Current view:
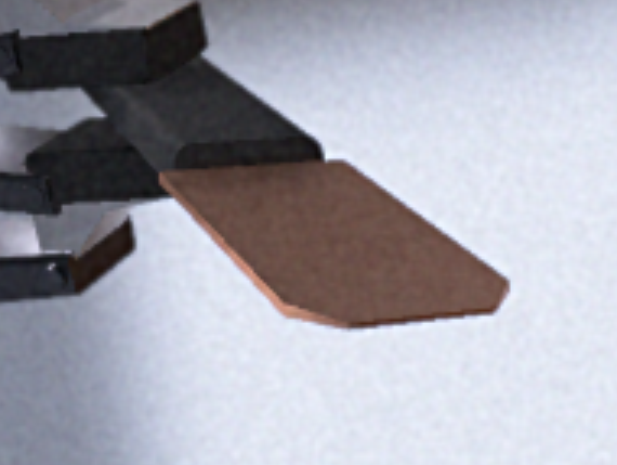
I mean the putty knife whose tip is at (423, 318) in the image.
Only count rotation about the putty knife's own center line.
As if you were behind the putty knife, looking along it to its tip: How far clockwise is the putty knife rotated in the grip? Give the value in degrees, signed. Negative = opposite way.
-11

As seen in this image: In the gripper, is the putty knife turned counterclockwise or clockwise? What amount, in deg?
11° clockwise

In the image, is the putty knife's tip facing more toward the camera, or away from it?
Toward

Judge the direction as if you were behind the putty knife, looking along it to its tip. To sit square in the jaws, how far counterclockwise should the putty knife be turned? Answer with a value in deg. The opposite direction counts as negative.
-11

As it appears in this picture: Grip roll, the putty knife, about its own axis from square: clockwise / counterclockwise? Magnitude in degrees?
11° clockwise
